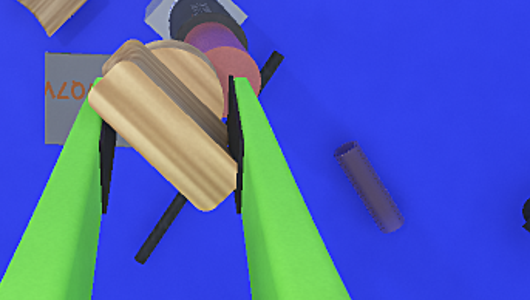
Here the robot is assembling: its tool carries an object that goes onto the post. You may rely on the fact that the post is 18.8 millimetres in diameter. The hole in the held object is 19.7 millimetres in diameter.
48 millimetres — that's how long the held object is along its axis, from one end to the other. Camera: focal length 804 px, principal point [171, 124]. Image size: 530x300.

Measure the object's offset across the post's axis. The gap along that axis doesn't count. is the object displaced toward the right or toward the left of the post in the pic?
toward the left

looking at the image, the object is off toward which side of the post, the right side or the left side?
the left side

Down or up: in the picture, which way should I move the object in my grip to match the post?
up

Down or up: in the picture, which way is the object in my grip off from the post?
down

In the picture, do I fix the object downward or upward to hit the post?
Fix it upward in the picture.
